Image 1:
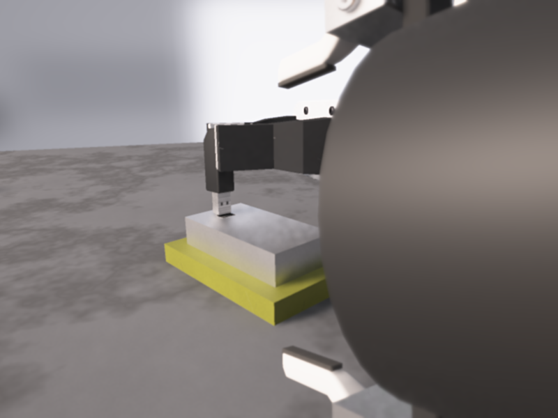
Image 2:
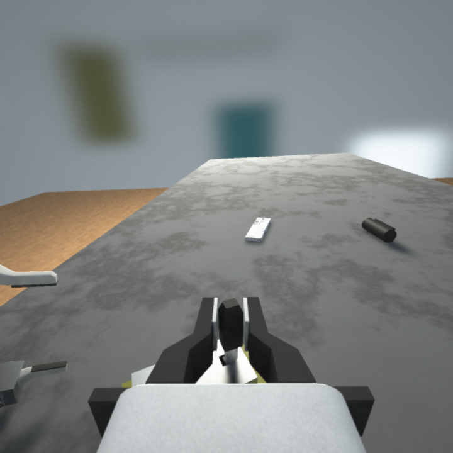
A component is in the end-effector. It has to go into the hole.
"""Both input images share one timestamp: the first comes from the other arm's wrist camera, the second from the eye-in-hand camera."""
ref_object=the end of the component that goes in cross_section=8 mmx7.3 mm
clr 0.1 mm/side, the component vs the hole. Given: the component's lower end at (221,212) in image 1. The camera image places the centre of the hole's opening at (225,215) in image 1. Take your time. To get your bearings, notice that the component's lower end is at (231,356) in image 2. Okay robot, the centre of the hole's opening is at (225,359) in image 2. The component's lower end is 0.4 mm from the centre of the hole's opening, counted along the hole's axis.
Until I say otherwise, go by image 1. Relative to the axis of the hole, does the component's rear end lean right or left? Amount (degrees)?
Right, 1°
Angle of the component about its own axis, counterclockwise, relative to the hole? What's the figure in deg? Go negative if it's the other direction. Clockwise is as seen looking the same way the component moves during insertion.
-2
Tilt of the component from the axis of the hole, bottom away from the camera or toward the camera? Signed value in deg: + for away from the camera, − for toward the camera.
-3
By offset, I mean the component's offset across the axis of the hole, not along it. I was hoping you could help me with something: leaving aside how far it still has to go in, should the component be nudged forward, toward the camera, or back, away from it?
forward
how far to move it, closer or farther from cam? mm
closer, 3.3 mm
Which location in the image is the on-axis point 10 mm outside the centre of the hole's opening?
(224,196)
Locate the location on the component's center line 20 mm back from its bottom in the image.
(219,175)
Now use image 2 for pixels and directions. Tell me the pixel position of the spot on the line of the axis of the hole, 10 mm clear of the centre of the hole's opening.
(224,348)
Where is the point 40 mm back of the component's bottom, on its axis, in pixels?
(230,309)
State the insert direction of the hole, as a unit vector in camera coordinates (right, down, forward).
[0.06, 0.93, 0.37]
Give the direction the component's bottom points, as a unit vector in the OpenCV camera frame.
[0.01, 0.92, 0.39]
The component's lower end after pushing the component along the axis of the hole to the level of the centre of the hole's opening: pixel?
(231,357)
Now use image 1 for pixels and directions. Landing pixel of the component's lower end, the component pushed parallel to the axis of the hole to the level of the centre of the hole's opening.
(221,213)
